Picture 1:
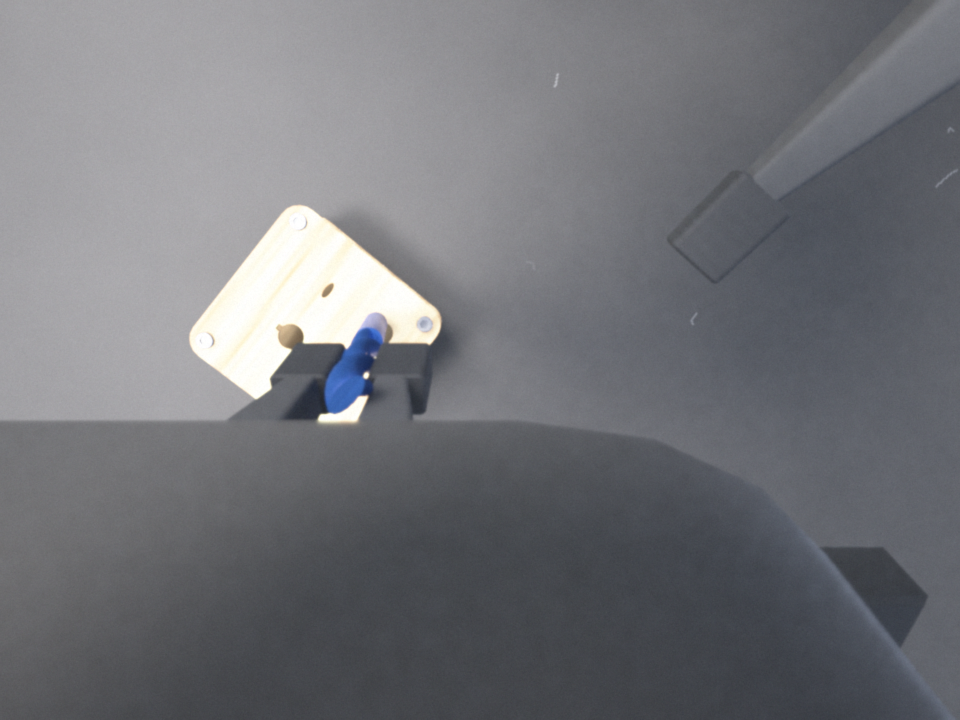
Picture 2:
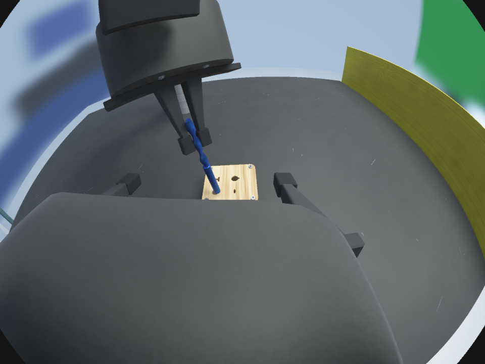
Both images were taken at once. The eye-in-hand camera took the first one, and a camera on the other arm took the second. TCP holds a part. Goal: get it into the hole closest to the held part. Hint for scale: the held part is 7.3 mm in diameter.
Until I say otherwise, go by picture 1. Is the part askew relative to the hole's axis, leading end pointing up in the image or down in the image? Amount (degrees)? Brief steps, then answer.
Leading end at [375, 322]
50 mm back along its center line: [365, 348]
If it were straight, that would be at [343, 332]
The difference has a component of 16.0 px down in the image
At about 4.46 px/mm, that's 16.0 / 4.46 = 3.6 mm
Its tail end leans asin(3.6 / 50) = 4° that way, so its leading end points up in the image
Answer: Up, 4 degrees
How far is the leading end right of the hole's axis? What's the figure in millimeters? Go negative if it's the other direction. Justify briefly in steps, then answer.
Leading end at [375, 322], hole at [381, 333]
Gap along the axis ≈ 2.9 mm
Pushed straight in, it lands at [377, 322]
Its miss has a component of 4.0 px left
Scale that way ≈ 3.08 px/mm
Offset = 4.0 / 3.08 = 1.3 mm
Answer: -1.3
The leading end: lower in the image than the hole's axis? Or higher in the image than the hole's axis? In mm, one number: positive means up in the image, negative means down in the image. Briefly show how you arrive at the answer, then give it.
Leading end at [375, 322], hole at [381, 333]
Gap along the axis ≈ 2.9 mm
Pushed straight in, it lands at [377, 322]
Its miss has a component of 10.9 px up in the image
Scale that way ≈ 3.06 px/mm
Offset = 10.9 / 3.06 = 3.6 mm
Answer: 3.6
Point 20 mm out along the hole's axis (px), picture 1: [372, 337]
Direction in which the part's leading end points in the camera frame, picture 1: [-0.15, -0.19, 0.97]
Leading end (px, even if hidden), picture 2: [217, 191]
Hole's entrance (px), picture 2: [215, 192]
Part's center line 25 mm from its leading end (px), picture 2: [210, 176]
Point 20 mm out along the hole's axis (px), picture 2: [212, 180]
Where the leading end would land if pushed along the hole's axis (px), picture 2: [218, 193]
